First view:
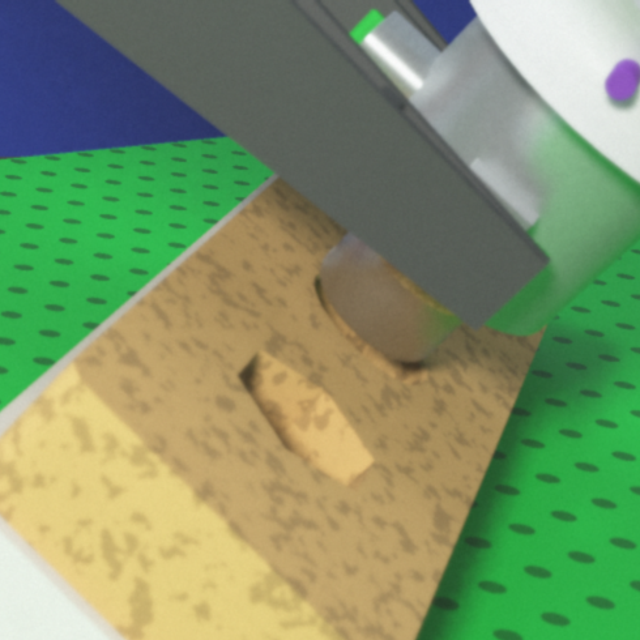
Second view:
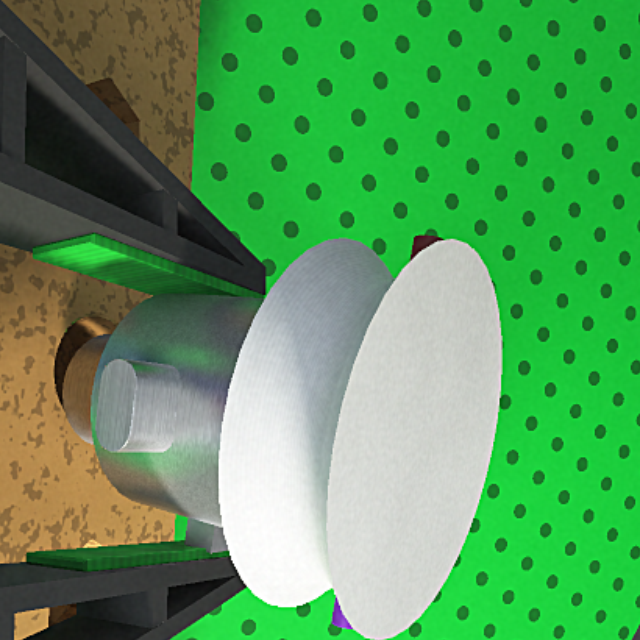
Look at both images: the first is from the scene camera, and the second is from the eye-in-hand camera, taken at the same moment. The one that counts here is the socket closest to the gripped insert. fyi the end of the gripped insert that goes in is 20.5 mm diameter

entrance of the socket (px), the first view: (370, 328)
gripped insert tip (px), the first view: (372, 309)
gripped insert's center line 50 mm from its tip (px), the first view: (624, 63)
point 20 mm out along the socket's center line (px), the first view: (468, 234)
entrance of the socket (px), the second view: (98, 373)
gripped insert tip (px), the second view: (102, 389)
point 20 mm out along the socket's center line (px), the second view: (181, 373)
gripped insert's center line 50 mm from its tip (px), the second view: (342, 432)
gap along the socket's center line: 0.003 m
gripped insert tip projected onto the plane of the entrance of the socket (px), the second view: (90, 389)
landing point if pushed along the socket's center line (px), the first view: (357, 324)

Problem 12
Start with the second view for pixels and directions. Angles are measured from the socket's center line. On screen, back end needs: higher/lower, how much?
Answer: Higher, 6°

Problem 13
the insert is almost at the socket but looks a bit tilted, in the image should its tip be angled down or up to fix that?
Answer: its tip should be angled down.

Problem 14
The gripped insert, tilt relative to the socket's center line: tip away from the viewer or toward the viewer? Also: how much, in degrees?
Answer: away, 1°

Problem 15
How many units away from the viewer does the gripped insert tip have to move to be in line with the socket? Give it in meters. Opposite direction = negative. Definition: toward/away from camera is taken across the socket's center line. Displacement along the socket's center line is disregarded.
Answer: 0.002

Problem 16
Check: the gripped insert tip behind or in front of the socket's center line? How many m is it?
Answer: in front, 0.002 m

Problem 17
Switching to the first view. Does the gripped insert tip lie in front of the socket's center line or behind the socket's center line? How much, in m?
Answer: in front, 0.003 m

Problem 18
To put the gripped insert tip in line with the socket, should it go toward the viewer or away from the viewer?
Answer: away

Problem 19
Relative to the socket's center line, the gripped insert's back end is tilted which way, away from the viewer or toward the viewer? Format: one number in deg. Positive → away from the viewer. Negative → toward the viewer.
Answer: -6

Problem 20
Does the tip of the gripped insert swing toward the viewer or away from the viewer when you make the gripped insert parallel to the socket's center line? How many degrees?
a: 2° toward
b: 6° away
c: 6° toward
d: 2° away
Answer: c
